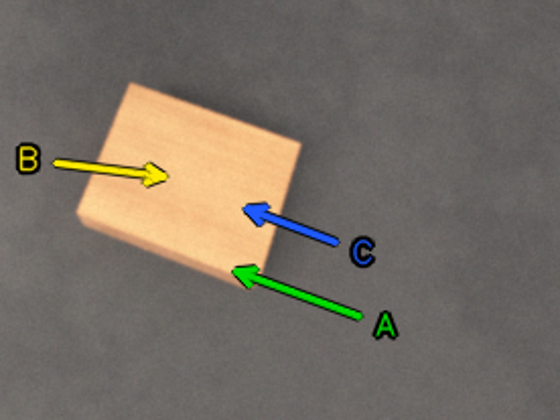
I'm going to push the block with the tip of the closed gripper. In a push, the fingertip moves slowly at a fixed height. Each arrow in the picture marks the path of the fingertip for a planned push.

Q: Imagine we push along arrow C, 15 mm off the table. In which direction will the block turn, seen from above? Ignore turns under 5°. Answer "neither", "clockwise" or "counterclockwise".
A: neither
